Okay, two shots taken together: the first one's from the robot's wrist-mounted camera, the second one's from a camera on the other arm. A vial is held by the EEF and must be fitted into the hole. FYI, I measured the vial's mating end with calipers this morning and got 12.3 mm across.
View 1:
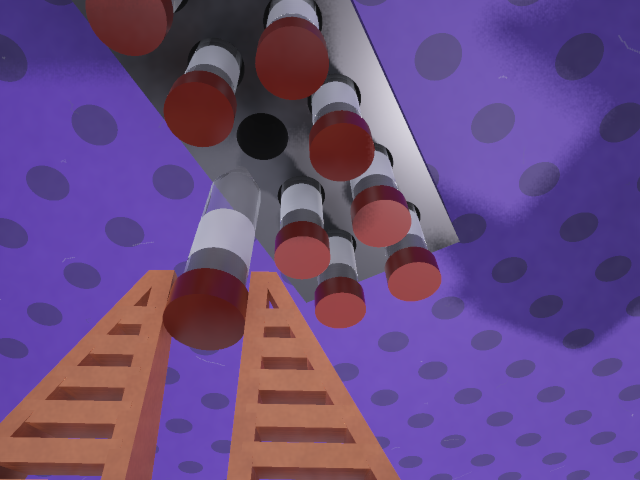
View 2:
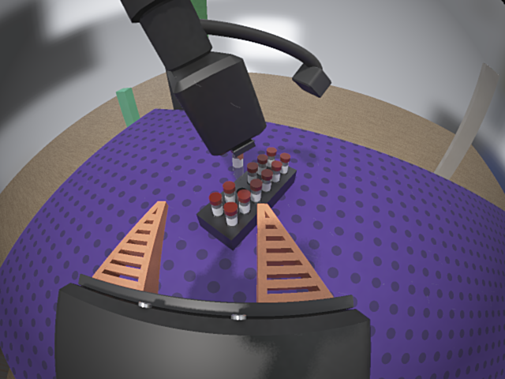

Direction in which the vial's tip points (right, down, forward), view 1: [0.01, -0.62, 0.78]
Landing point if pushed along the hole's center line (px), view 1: [246, 142]
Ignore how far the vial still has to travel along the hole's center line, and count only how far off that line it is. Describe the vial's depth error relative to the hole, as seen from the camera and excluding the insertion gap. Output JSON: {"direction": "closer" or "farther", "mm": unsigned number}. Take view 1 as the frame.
{"direction": "farther", "mm": 2.4}
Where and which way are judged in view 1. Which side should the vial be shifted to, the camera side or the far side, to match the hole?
The camera side, 2.4 mm.
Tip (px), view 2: [239, 180]
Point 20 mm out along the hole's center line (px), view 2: [241, 180]
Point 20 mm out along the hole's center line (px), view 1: [258, 173]
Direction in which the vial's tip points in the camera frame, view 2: [0.02, 0.71, 0.71]
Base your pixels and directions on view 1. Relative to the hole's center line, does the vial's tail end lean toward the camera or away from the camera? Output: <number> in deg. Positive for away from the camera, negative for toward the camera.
1
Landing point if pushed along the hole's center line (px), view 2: [239, 189]
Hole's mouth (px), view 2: [241, 191]
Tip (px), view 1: [241, 171]
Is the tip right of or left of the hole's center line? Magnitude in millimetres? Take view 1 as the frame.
Left, 4.3 mm
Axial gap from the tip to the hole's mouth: 16.0 mm
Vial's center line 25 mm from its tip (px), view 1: [227, 228]
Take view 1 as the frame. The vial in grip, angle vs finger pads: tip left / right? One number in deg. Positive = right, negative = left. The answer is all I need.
0
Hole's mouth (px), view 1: [262, 137]
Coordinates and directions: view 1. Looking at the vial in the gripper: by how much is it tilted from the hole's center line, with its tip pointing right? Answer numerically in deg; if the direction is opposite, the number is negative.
2
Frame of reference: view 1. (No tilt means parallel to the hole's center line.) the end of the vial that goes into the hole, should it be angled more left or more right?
left
